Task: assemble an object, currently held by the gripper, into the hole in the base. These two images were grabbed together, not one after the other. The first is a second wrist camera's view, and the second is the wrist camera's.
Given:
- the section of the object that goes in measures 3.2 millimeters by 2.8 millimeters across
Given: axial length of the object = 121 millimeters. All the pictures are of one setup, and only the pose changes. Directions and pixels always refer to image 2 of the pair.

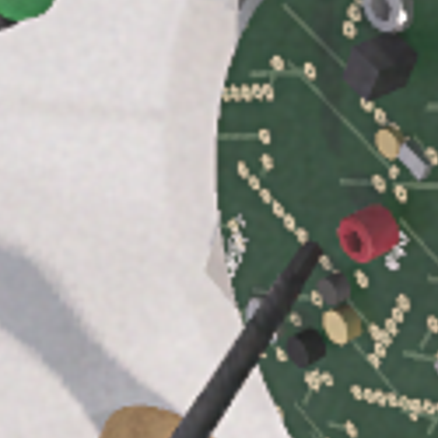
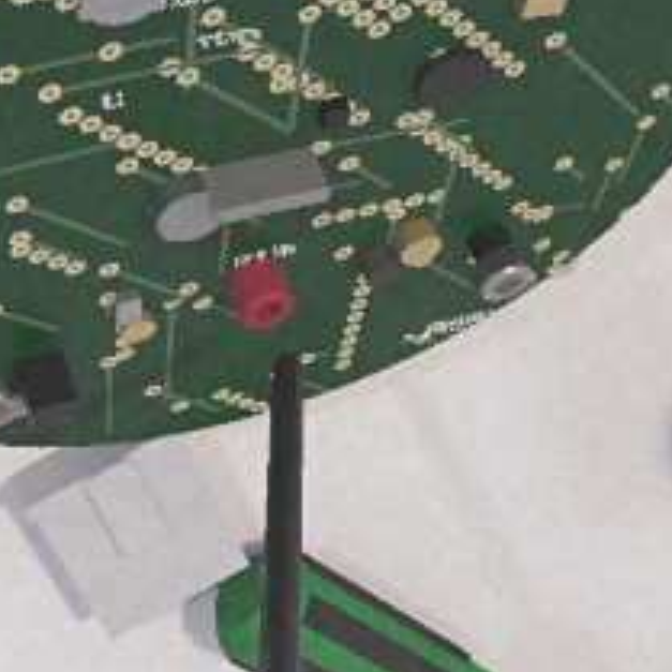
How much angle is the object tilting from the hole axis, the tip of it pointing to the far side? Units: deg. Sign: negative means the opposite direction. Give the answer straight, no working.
33
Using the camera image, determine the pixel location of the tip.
[288, 364]
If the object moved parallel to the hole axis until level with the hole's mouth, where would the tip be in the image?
[269, 319]

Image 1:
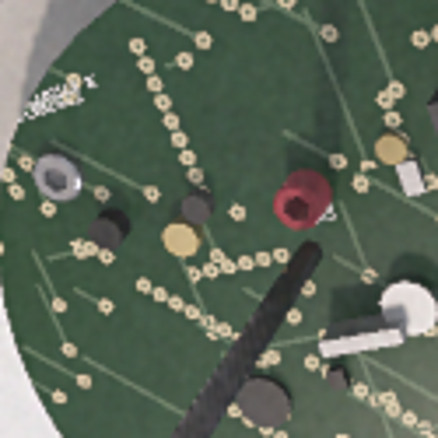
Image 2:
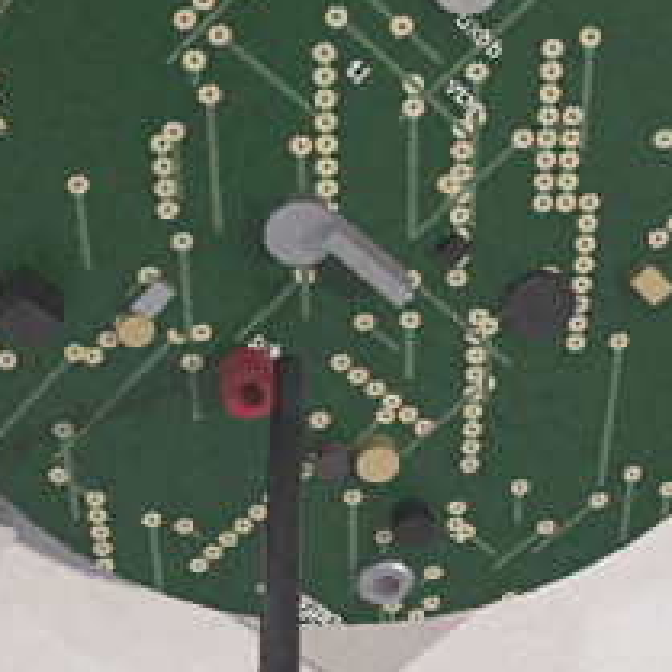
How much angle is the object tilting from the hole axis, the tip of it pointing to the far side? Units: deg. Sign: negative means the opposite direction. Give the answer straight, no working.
1
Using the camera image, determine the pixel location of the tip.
[288, 364]
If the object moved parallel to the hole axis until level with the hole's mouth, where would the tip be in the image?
[288, 362]

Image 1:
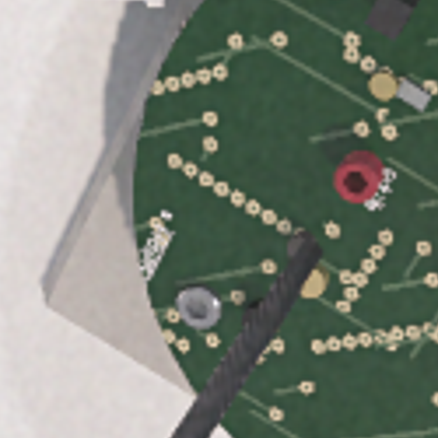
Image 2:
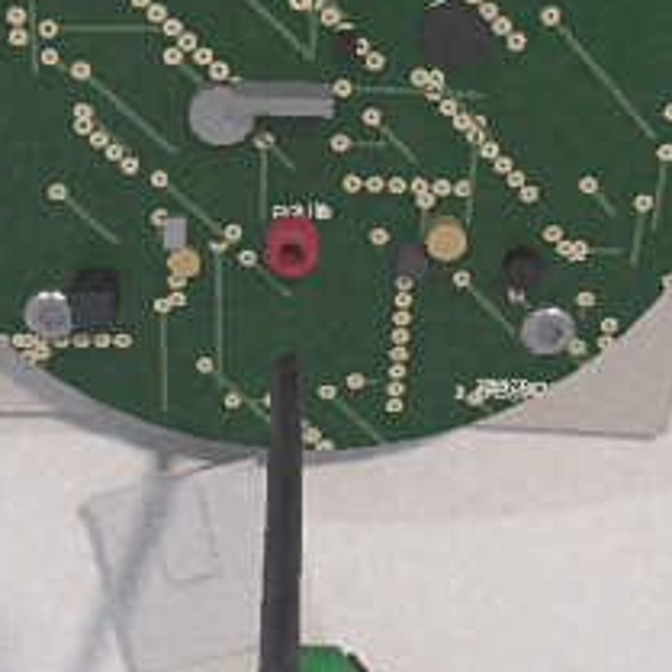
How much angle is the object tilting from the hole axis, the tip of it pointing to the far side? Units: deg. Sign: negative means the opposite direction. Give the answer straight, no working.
0
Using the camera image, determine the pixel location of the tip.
[288, 364]
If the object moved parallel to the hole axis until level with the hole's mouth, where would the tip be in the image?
[291, 255]
